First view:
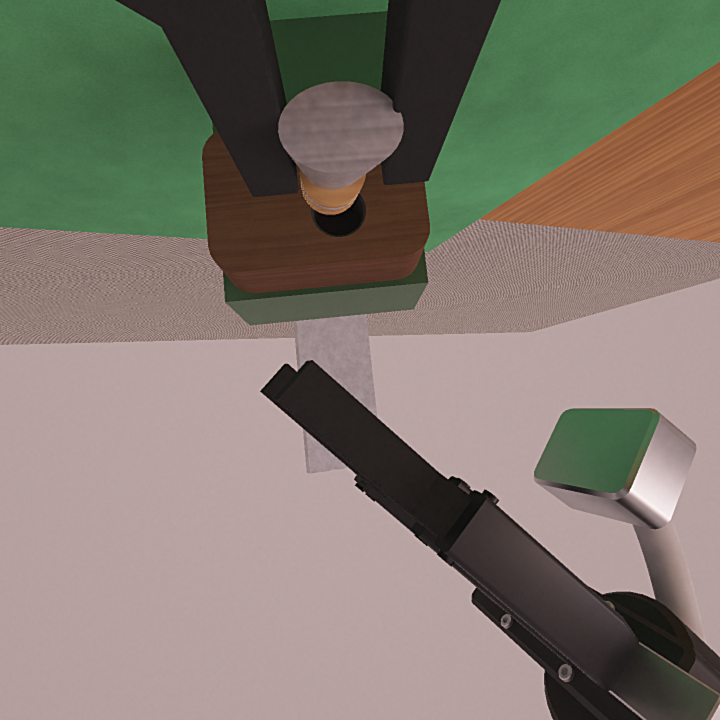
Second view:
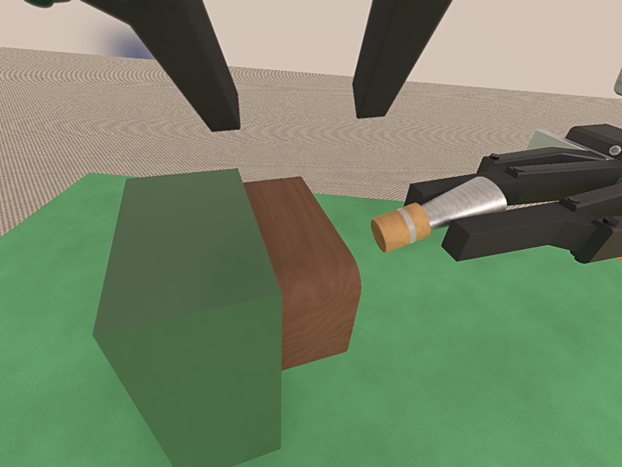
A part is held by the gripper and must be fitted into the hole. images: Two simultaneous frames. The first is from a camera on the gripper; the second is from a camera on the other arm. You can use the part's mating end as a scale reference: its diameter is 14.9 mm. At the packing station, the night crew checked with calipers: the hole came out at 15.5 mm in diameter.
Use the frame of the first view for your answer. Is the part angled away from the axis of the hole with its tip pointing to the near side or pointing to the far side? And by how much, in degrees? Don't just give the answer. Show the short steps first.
If it were straight, the part would be seen about 27° from end-on
It's seen about 11° from end-on
Its rear end leans 27 - 11 = 16° to the near side, so its tip points to the far side
=> far side, 16°
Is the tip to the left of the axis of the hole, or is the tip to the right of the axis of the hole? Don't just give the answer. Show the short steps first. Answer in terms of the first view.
Tip at (329, 185), hole at (338, 210)
Gap along the axis ≈ 23.1 mm
Pushed straight in, it lands at (333, 221)
Its miss has a component of 6.2 px left
Scale that way ≈ 3.25 px/mm
Offset = 6.2 / 3.25 = 1.9 mm
=> left
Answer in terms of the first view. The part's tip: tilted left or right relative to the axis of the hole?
left
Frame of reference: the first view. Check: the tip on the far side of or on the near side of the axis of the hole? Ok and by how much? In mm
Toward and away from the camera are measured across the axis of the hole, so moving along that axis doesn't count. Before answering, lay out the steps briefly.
The first view: tip at (329, 185), hole at (338, 210)
The second view: tip at (378, 235), hole at (326, 255)
Let g be the gap along the axis, d the offset away from the first view's camera, and s the offset to the right in the first view
s ≈ -1.9 mm
In the first view it looks 6.3 mm out along the axis: 0.41 g + 0.91 d + 0.01 s = 6.3
In the second view it looks 22.1 mm out along the axis: 0.95 g - 0.22 d + 0.24 s = 22.1
Solving: g = 23.0 mm, d = -3.4 mm
=> near side, 3.4 mm
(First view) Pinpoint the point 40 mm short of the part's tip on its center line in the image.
(338, 144)
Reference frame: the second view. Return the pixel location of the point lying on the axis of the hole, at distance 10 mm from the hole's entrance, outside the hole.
(349, 250)
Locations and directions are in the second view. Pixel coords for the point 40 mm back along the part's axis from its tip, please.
(467, 202)
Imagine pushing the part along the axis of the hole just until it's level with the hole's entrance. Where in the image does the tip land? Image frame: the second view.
(324, 245)
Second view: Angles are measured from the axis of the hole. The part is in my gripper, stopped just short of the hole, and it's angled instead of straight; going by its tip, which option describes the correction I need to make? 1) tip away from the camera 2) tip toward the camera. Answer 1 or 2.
2
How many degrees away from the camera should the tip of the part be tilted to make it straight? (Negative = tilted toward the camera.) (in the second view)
-14°
